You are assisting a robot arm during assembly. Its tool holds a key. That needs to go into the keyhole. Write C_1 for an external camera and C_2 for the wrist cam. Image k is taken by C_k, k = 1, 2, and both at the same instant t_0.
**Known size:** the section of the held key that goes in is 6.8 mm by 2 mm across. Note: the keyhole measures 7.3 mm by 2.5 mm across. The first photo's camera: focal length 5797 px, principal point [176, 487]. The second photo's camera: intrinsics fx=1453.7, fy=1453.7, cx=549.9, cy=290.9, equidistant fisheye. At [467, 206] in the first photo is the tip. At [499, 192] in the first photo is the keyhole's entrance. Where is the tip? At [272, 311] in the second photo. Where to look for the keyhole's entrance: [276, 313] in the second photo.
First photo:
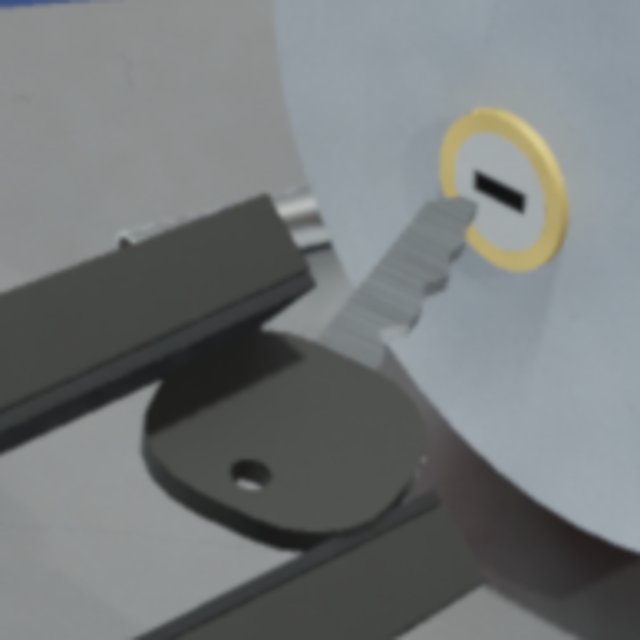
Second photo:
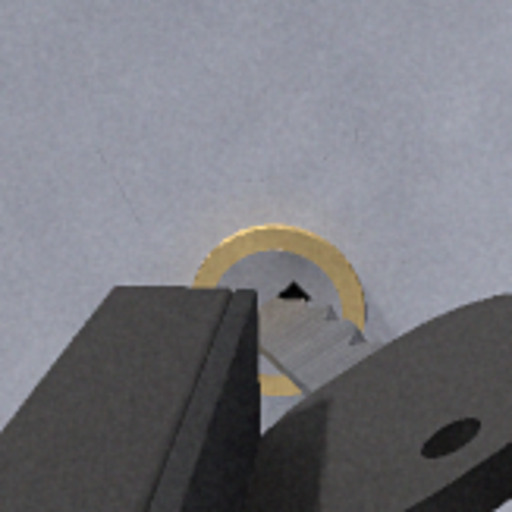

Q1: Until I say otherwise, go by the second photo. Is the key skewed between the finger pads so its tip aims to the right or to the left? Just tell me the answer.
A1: left
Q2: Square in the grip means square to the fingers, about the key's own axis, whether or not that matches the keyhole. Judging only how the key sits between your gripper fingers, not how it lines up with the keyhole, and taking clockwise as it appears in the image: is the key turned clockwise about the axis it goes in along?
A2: No
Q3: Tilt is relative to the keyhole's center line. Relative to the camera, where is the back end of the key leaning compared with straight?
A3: Toward the camera
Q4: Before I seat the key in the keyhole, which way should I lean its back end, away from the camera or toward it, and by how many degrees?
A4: Away from the camera, by 14 degrees.
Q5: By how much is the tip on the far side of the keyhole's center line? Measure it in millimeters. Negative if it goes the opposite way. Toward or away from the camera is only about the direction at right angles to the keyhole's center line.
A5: -2.7
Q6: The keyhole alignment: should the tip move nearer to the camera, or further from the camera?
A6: further
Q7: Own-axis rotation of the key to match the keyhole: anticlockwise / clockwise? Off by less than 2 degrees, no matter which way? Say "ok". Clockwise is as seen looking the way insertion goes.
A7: anticlockwise
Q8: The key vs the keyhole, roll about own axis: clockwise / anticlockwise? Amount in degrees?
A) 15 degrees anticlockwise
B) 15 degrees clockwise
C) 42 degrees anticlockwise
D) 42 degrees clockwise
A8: B
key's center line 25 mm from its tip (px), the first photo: [359, 344]
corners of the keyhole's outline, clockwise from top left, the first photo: [474, 168], [526, 193], [525, 215], [473, 190]
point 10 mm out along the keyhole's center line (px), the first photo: [430, 224]
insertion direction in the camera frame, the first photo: [0.73, -0.36, 0.58]
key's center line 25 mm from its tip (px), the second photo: [348, 370]
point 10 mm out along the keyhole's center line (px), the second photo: [265, 350]
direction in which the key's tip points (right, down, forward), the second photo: [-0.41, -0.17, 0.90]
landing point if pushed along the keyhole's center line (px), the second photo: [279, 287]
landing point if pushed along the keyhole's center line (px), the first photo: [515, 184]
